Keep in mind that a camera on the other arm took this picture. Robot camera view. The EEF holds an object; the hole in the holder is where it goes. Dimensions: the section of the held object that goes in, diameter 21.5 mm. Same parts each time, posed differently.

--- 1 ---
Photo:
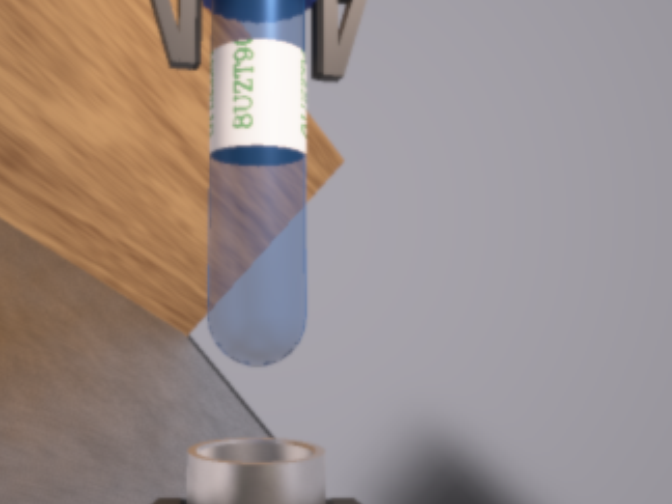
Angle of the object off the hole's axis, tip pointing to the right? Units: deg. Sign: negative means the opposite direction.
0
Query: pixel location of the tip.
[256, 365]
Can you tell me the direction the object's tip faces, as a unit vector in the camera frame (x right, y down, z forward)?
[0.00, 0.99, -0.14]

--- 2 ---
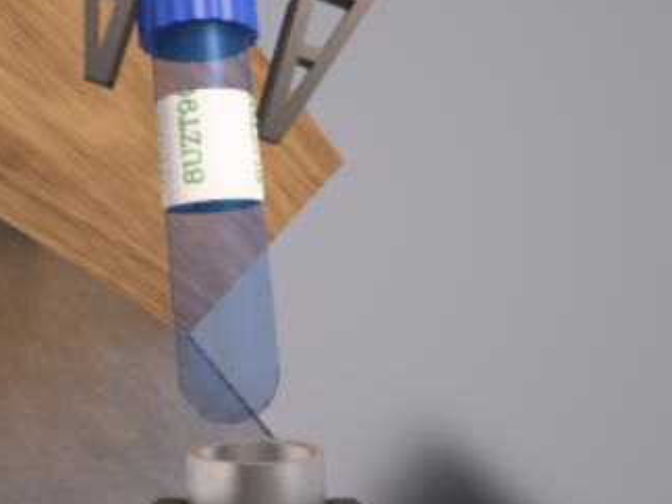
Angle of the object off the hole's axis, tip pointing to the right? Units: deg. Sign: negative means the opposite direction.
6
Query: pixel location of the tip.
[233, 423]
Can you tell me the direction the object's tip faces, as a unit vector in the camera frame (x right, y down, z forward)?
[0.10, 0.99, -0.12]
